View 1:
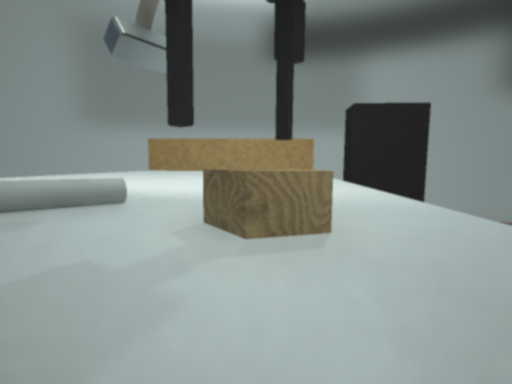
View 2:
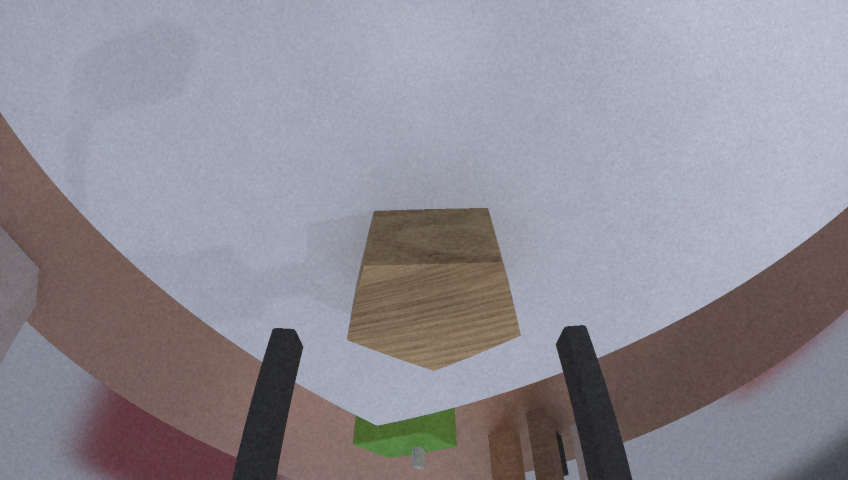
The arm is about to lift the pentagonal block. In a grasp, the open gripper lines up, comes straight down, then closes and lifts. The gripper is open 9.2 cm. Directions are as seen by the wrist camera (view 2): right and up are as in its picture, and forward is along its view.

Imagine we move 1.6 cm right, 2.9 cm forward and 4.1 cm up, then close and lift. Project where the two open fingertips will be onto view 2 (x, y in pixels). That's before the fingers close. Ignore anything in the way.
(357, 224) and (569, 223)

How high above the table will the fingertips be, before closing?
0.9 cm

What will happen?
A finger catches its edge, and pushes it aside.

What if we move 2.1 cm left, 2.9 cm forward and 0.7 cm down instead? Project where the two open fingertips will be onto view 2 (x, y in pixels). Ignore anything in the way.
(279, 332) and (486, 335)

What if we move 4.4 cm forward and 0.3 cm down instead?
(332, 319) and (525, 317)

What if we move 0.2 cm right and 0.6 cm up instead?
(303, 320) and (563, 317)

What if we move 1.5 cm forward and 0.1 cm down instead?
(313, 329) and (544, 327)

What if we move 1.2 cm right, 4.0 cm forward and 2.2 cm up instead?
(353, 266) and (552, 264)

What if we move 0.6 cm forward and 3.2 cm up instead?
(302, 247) and (556, 245)
